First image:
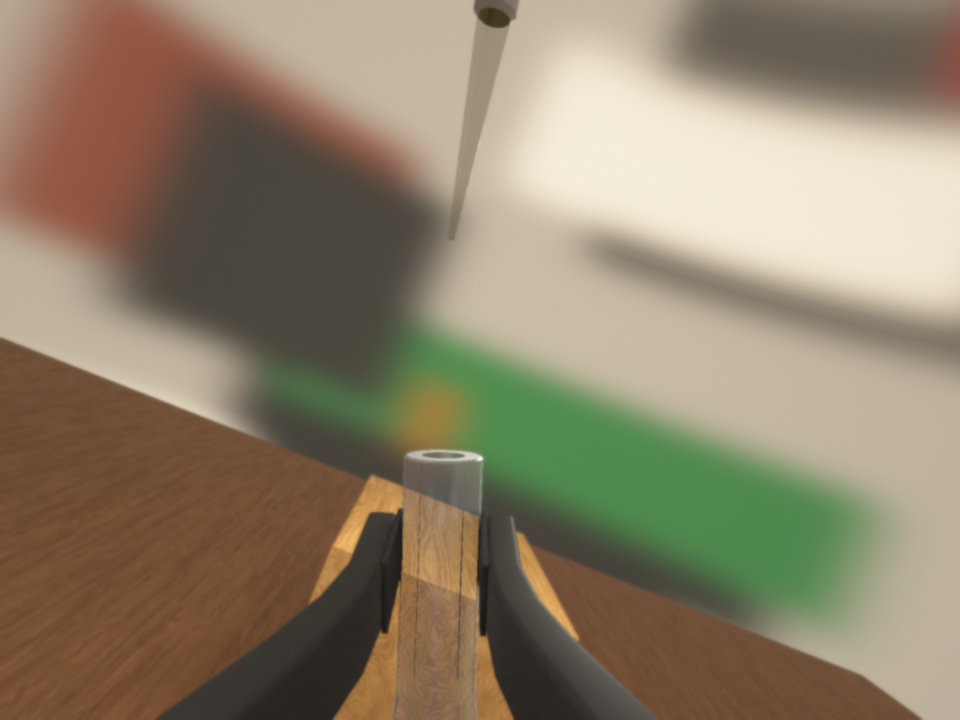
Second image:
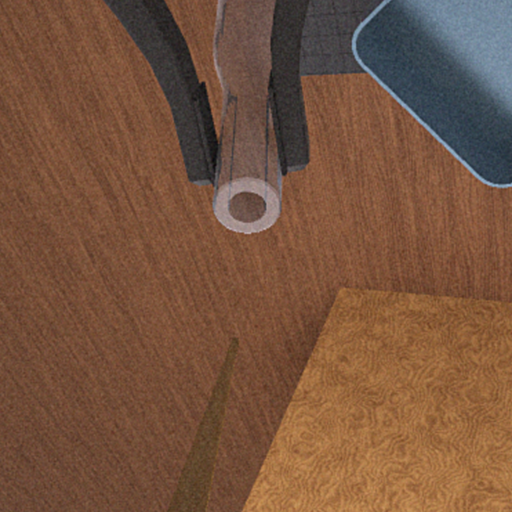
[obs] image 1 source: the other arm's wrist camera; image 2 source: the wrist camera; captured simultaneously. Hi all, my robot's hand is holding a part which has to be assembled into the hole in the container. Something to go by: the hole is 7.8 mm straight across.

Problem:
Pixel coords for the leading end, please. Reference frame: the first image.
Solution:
(451, 238)

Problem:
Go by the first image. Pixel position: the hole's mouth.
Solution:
(443, 455)

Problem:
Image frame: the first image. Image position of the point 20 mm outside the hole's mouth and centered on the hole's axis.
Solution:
(447, 342)

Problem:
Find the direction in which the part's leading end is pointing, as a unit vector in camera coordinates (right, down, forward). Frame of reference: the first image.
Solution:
[-0.19, 0.98, 0.01]

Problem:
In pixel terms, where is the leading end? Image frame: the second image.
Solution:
(235, 339)

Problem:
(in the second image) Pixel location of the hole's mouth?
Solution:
(247, 207)

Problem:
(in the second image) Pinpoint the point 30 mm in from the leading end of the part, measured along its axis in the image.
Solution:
(192, 493)

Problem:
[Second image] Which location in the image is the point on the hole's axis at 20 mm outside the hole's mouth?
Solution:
(243, 276)

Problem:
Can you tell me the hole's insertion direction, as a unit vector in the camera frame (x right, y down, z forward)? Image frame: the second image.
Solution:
[0.06, -0.76, 0.65]

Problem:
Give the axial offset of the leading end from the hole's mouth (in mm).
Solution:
38.1 mm

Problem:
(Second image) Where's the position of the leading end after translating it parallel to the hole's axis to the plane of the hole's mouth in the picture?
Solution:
(243, 196)

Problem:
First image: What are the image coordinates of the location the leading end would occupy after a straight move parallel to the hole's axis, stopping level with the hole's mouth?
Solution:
(443, 457)

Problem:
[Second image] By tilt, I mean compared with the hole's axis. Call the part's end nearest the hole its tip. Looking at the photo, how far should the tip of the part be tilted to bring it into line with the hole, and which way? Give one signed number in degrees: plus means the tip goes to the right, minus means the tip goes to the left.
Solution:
-9°

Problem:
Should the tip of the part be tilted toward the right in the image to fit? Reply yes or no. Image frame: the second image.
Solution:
no

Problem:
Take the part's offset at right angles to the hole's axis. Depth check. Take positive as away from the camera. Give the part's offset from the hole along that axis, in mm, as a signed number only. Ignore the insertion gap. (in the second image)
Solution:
-2.6

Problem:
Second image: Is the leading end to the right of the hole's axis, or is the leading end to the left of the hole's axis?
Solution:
left
